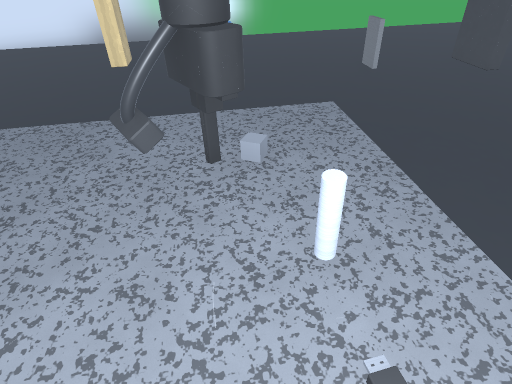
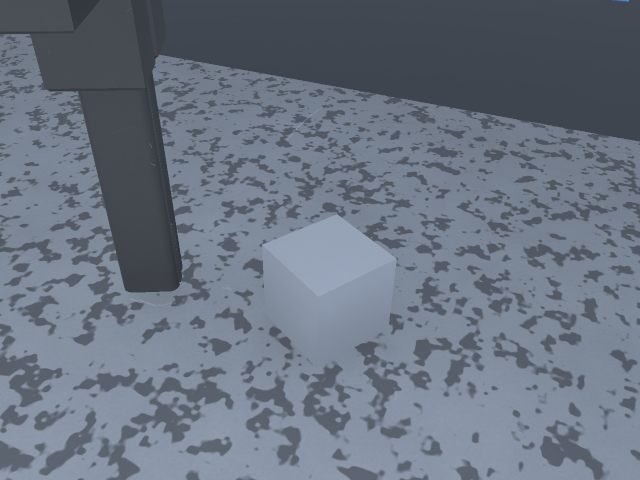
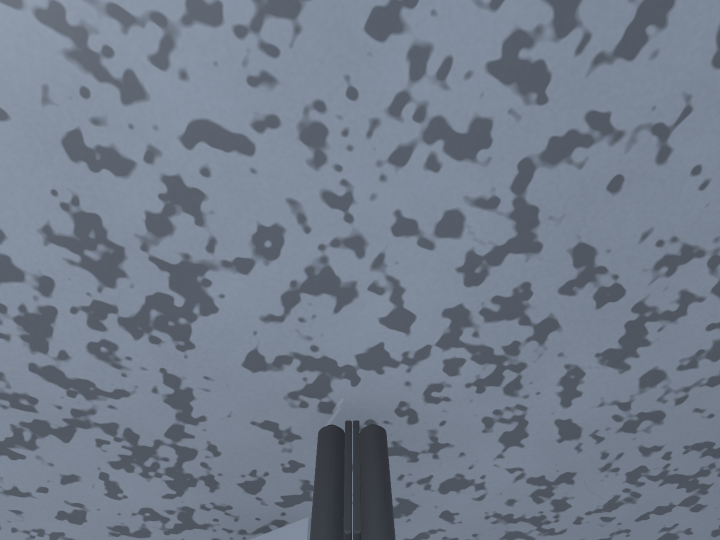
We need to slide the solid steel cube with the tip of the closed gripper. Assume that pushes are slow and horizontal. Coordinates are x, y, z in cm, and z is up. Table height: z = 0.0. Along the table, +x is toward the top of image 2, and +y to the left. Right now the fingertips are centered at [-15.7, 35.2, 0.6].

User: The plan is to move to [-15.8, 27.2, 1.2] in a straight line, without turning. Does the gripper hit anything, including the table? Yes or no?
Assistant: Yes
